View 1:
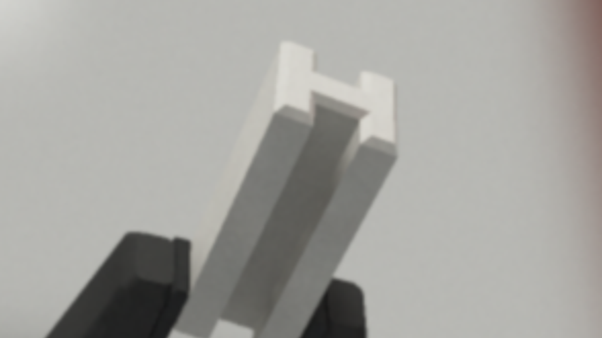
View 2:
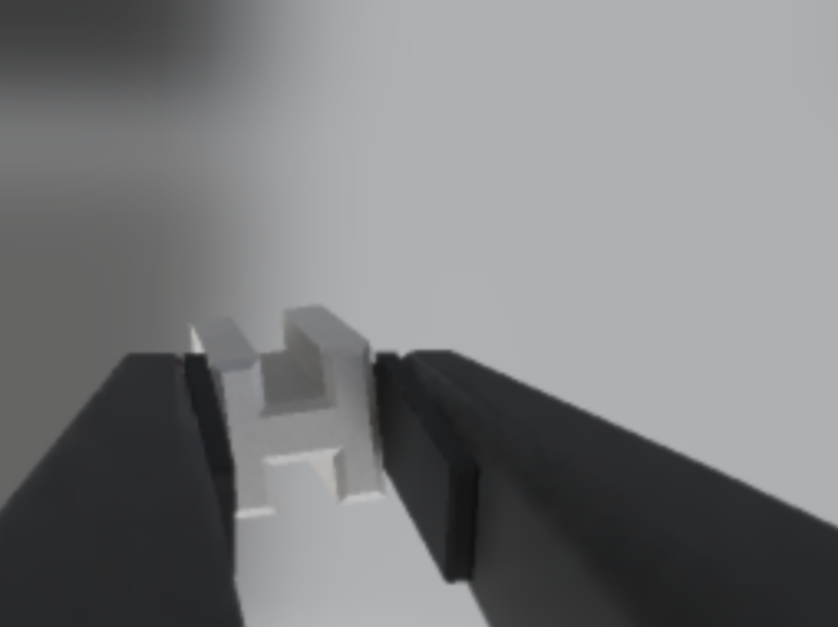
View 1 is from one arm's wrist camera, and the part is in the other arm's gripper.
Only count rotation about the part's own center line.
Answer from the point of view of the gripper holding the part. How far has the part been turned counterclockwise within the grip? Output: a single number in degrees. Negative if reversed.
7
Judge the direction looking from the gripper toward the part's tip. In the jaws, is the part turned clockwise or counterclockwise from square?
counterclockwise
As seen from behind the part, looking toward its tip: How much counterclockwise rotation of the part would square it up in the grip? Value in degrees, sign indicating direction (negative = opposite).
-7
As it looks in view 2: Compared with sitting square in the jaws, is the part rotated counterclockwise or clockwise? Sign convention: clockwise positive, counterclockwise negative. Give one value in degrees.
-7
